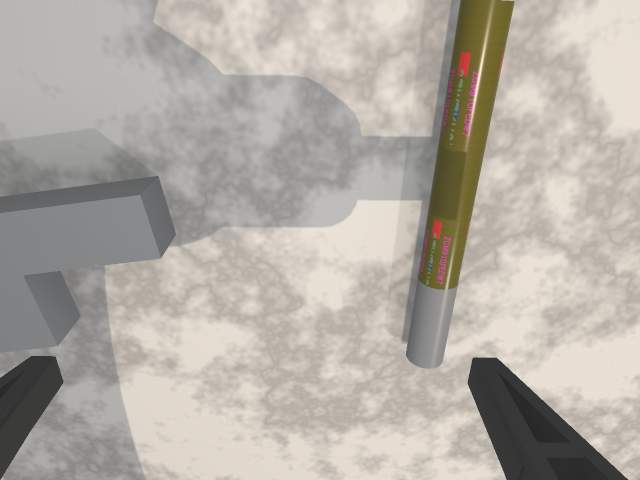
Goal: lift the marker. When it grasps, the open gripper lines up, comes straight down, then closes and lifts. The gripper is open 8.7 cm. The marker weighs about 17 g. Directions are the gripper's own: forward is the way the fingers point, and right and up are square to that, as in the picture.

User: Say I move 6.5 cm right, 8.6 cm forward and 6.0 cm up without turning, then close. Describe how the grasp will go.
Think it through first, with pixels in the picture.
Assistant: Open fingertips: (349, 41) and (616, 44)
Their height above the table: 0.6 cm
Way in: clear.
The fingers overlap it by 1.0 cm from their tips.
Width at the pads: 1.5 cm
Once gripped, the pads press on it head-on.
Weight: about 17 g
Center of mass: (449, 211), 5.8 cm horizontally from the middle of where it's gripped
The pads can hold that.
Answer: It's held firmly, and lifts cleanly.

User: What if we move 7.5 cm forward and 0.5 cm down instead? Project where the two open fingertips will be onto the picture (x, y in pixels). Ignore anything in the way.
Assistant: (166, 235) and (406, 236)
